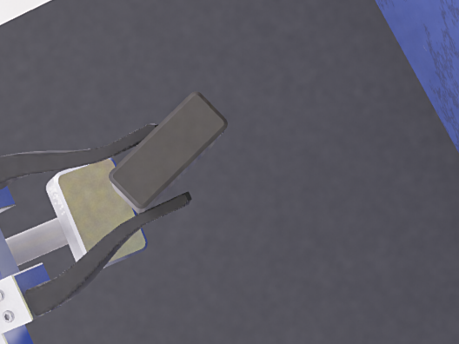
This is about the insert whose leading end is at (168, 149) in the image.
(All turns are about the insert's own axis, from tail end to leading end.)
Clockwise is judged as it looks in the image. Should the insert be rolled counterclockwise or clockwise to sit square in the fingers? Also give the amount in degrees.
Clockwise, 21°
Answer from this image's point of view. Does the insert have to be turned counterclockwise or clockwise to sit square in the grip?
Clockwise
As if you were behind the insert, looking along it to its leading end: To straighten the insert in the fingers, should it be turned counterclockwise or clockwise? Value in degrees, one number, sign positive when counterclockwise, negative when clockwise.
21
